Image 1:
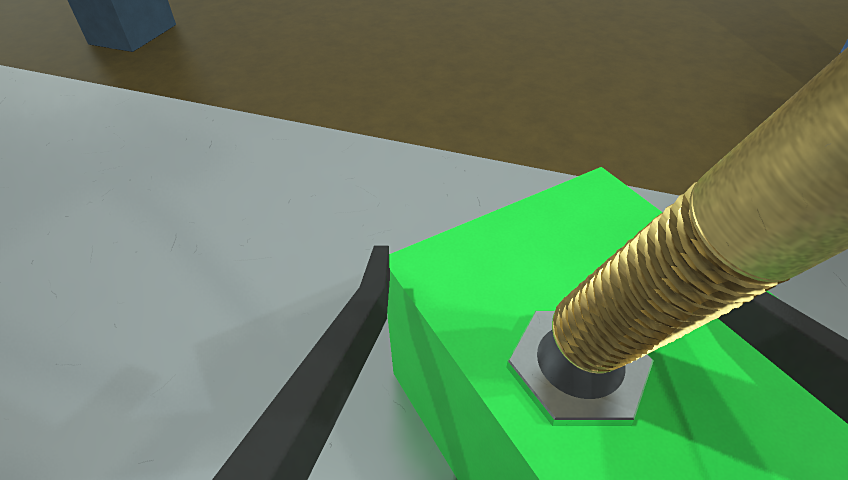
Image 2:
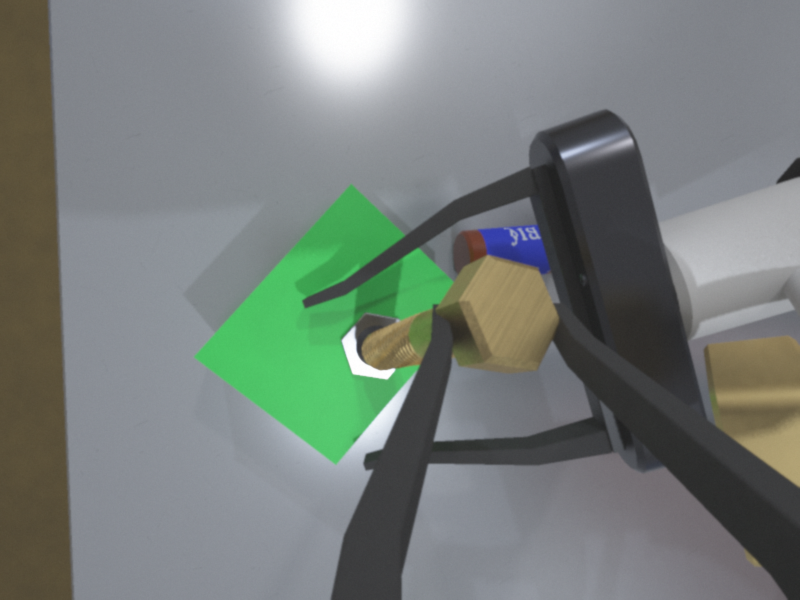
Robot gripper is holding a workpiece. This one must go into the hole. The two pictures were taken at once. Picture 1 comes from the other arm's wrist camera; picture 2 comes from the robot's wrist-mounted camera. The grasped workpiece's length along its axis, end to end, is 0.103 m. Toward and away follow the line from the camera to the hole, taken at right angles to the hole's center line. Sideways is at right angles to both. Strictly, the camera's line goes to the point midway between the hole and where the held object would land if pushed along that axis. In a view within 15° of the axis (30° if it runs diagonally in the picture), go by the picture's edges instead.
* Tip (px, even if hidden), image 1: (589, 333)
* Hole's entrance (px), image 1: (580, 359)
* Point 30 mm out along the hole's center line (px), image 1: (607, 280)
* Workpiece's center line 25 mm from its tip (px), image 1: (649, 291)
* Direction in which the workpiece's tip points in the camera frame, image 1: [-0.20, 0.47, 0.86]
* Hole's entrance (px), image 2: (376, 346)
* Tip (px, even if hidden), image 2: (380, 350)
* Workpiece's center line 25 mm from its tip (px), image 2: (402, 344)
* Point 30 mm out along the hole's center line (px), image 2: (388, 359)
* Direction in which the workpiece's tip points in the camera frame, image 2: [-0.41, 0.21, 0.89]
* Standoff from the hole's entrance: 11.2 mm
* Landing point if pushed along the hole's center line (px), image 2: (376, 346)
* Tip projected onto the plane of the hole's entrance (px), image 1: (580, 359)
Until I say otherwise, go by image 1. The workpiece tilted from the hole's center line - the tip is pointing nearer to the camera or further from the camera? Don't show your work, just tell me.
Further
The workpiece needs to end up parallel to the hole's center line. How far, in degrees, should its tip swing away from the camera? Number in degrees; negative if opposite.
-10
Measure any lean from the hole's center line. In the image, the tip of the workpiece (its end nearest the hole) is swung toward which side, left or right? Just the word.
left
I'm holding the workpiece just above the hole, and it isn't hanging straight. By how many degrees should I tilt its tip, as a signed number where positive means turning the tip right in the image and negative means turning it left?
19°
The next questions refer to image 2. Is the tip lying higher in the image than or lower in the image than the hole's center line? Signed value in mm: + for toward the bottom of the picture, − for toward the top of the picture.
0.0
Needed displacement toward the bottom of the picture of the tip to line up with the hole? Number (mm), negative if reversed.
0.0
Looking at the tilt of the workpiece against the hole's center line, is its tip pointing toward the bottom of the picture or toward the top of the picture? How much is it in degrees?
17° down
